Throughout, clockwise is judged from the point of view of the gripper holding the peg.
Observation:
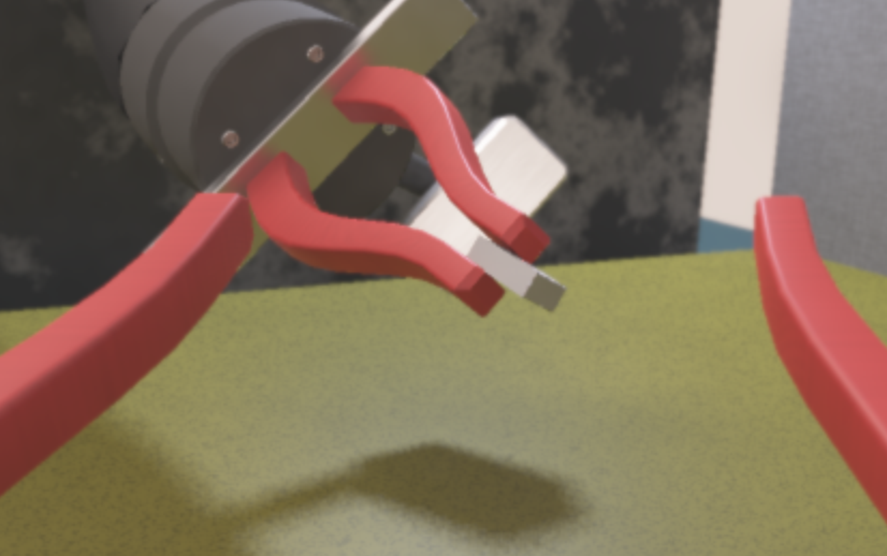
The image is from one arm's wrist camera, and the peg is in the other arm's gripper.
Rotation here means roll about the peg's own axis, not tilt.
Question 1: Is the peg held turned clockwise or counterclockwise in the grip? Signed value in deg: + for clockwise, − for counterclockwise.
13
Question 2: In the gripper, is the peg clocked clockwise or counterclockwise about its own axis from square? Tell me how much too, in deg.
Clockwise, 13°
